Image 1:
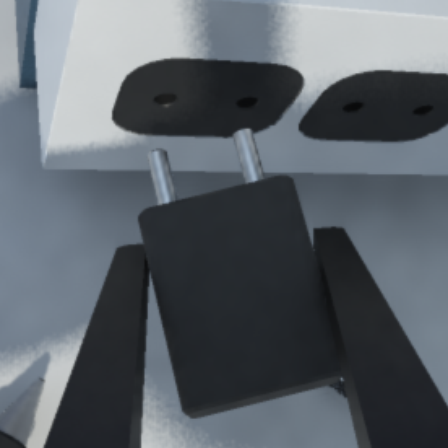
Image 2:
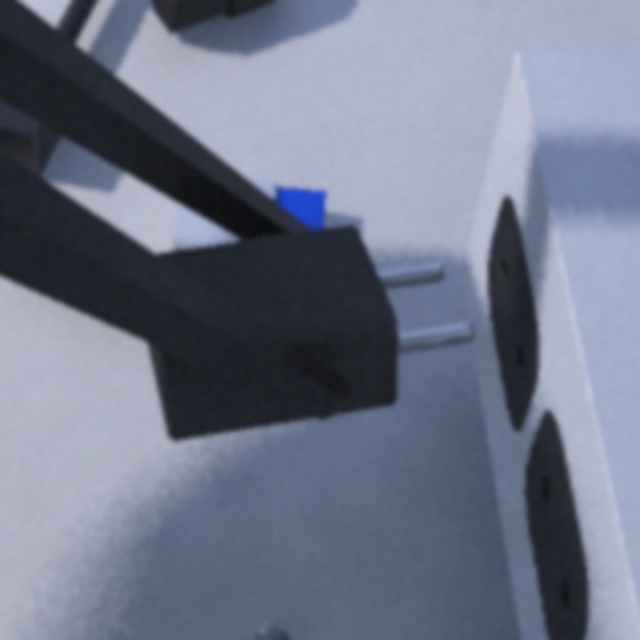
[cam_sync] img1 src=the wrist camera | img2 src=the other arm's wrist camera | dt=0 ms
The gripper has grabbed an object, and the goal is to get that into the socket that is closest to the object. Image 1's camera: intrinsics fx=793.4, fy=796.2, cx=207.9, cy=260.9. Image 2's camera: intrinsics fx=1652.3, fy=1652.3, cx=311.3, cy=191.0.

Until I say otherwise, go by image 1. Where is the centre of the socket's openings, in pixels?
(207, 102)
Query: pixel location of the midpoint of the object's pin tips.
(199, 141)
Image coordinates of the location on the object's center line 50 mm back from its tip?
(257, 367)
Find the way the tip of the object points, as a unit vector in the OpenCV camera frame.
[-0.24, -0.94, 0.25]
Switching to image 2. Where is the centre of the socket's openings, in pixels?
(511, 312)
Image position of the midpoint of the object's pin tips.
(455, 300)
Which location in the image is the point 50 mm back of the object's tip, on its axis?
(187, 341)
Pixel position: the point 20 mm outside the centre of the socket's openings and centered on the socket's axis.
(404, 316)
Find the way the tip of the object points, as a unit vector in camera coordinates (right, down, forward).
[0.98, -0.14, 0.17]
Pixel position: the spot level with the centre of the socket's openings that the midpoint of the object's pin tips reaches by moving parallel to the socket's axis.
(509, 298)
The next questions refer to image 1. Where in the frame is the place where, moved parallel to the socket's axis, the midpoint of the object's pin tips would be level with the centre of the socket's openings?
(193, 101)
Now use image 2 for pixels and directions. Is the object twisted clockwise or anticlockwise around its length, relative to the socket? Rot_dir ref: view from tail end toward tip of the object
Anticlockwise
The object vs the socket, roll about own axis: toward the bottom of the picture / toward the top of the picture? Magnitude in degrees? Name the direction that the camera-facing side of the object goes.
Up, 20°
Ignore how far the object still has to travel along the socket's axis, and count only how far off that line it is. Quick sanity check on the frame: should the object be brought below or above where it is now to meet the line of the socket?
Below
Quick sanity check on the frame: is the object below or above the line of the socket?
Above
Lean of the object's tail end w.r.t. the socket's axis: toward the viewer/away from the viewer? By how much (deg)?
Toward, 3°
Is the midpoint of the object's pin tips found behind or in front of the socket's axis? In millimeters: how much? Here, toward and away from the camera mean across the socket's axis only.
Behind, 2 mm
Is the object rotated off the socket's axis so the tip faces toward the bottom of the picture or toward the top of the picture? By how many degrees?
Up, 7°
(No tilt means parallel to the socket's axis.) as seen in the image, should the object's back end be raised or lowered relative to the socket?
it should be raised.
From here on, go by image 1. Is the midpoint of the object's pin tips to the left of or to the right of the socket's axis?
Left
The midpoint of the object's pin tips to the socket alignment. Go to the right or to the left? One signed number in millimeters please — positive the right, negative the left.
+3
